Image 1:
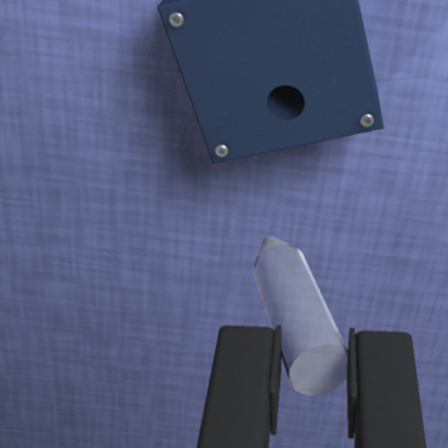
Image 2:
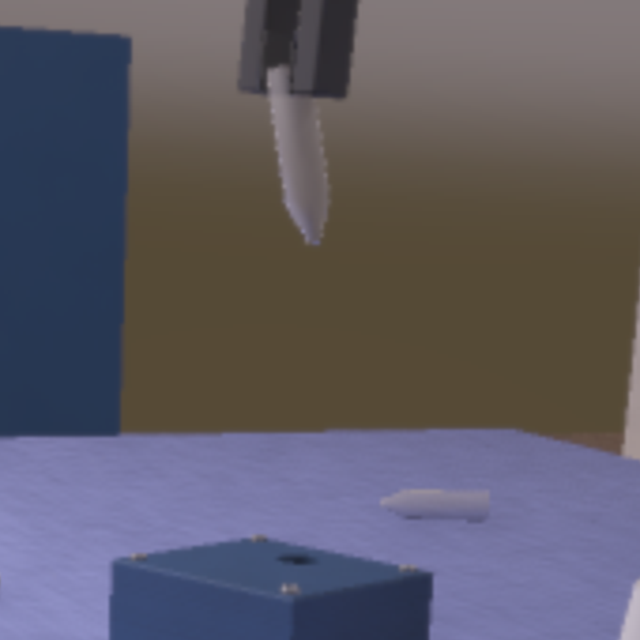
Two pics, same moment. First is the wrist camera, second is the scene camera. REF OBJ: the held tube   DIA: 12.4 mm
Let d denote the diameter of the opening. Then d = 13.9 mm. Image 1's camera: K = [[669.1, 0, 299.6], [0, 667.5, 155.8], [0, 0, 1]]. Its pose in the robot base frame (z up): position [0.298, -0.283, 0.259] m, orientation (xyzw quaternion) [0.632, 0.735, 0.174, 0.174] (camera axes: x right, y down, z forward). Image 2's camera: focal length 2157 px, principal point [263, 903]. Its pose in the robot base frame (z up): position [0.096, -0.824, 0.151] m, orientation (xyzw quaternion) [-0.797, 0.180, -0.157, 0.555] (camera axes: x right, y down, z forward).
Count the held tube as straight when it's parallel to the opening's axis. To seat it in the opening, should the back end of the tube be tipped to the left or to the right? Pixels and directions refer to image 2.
right
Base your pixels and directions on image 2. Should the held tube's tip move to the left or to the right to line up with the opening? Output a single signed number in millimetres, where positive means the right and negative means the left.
1.3
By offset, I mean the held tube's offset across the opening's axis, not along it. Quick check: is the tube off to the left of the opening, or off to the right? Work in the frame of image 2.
It's off to the left.
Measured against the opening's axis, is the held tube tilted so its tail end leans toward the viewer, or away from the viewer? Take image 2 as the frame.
away
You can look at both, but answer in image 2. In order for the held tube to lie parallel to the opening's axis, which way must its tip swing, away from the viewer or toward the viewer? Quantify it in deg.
11.9° away
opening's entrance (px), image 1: [285, 102]
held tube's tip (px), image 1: [269, 241]
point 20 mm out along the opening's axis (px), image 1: [282, 126]
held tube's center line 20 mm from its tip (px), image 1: [288, 289]
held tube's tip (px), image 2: [313, 242]
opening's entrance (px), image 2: [300, 559]
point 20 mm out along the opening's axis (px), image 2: [304, 490]
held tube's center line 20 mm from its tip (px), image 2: [303, 167]
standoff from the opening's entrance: 87.8 mm
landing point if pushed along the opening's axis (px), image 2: [295, 559]
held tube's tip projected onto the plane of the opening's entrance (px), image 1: [287, 99]
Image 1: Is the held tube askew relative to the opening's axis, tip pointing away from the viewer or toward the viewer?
away
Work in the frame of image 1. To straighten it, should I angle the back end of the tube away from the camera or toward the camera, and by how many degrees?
Away from the camera, 4.8 degrees
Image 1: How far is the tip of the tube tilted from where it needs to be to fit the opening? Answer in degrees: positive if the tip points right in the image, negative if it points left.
-16.2°
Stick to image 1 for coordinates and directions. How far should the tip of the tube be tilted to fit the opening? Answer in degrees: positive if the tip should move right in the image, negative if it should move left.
+16.2°
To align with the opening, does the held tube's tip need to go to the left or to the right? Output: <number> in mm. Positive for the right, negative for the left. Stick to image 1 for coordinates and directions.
-0.5
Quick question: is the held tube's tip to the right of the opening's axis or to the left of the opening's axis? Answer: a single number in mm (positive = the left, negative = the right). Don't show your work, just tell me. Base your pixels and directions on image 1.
-0.5
